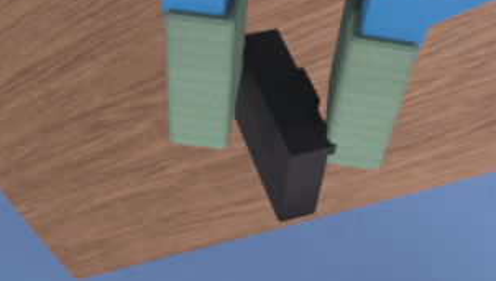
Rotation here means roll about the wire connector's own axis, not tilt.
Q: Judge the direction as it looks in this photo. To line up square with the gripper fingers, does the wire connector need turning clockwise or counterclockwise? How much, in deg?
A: Clockwise, 26°
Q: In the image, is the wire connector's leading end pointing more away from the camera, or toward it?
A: Away
